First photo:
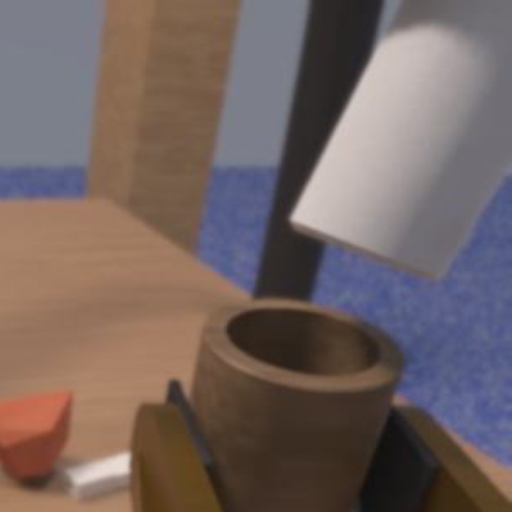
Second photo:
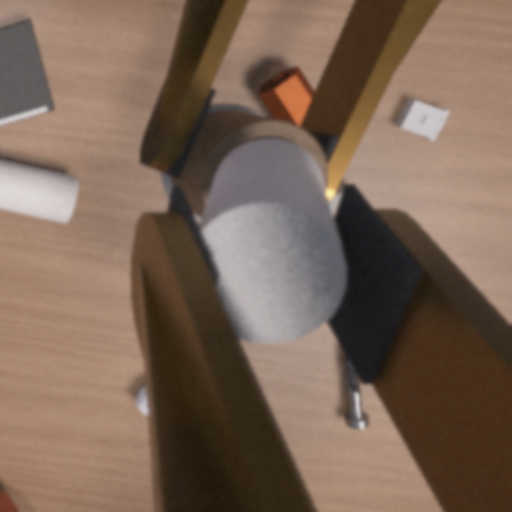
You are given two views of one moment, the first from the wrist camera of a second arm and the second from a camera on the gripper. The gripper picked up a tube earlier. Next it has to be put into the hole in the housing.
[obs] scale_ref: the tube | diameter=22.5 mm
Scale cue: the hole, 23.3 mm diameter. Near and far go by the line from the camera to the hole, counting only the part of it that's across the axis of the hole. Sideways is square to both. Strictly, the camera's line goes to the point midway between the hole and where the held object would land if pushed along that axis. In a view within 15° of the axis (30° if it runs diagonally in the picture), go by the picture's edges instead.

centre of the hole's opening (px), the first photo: [301, 339]
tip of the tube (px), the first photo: [360, 254]
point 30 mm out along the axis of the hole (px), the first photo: [355, 143]
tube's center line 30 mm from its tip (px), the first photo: [477, 42]
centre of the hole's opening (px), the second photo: [265, 184]
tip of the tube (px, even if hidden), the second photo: [267, 188]
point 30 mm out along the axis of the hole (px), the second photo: [323, 210]
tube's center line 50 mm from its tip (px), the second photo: [264, 255]
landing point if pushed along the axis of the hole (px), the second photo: [244, 177]
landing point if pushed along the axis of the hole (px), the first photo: [334, 338]

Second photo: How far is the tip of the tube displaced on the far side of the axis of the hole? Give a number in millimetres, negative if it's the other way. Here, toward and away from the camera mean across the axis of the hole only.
-5.4

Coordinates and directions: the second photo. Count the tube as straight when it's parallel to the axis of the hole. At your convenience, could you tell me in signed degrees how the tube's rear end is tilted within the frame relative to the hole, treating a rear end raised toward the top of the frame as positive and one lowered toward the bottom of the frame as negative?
-11°

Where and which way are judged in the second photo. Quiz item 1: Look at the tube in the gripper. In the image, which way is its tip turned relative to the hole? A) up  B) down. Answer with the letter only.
A

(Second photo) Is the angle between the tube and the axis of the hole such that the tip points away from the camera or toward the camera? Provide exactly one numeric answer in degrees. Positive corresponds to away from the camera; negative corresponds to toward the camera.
19

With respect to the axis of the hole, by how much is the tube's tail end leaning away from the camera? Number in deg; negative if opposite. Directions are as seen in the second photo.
-19

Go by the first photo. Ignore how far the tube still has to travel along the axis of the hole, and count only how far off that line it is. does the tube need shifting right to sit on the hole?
no

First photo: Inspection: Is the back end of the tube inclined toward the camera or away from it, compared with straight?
The back end is inclined 18° away from the camera.
